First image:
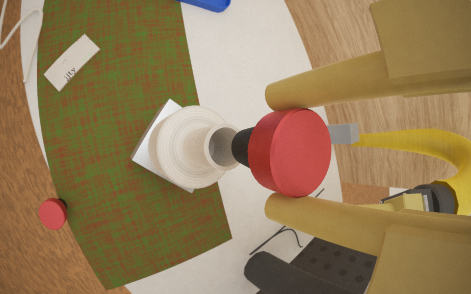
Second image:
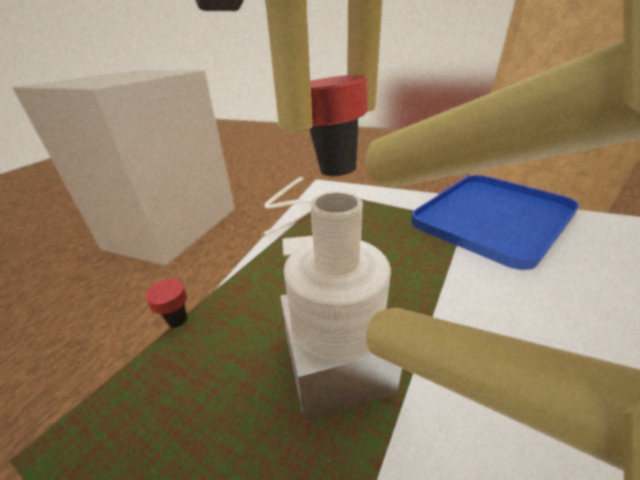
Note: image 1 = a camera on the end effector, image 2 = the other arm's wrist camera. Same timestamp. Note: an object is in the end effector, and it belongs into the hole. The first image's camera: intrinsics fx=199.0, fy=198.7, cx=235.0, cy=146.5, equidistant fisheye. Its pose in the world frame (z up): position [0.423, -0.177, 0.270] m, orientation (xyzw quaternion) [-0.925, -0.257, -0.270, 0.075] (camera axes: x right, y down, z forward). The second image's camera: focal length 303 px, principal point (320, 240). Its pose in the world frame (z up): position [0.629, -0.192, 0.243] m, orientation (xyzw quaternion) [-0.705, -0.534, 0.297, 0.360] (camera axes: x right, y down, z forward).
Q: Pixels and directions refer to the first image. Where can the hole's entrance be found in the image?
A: (226, 147)
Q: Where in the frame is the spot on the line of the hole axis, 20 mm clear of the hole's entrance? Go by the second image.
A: (336, 169)
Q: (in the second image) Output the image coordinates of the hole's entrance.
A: (336, 202)
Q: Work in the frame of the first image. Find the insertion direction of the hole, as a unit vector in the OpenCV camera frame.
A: [-0.54, 0.00, 0.84]
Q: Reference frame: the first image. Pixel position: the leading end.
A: (247, 146)
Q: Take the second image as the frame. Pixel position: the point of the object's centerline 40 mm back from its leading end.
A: (329, 88)
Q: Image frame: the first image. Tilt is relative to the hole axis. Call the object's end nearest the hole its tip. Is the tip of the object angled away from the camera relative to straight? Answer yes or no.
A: yes
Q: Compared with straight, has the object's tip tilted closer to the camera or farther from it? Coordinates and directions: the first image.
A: Farther from the camera.
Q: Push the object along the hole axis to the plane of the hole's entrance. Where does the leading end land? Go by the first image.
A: (228, 146)
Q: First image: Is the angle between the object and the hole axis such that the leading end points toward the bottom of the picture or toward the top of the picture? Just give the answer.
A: up
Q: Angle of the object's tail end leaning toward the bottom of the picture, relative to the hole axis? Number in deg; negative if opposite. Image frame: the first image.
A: 4
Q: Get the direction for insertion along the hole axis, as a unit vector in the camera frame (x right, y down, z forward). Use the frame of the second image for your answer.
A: [0.03, 0.83, 0.56]
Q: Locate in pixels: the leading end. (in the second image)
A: (338, 169)
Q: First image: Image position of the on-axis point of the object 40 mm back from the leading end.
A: (301, 153)
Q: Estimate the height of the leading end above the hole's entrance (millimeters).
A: 20.4 mm
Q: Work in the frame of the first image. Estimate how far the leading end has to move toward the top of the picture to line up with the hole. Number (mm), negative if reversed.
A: -0.1
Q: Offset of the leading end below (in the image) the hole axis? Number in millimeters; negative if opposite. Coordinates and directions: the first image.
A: -0.1
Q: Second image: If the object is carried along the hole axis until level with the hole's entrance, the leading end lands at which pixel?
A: (338, 202)
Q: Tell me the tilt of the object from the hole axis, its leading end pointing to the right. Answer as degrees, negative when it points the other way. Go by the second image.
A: 6
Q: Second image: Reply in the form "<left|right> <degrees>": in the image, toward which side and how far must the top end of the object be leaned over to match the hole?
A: right 6
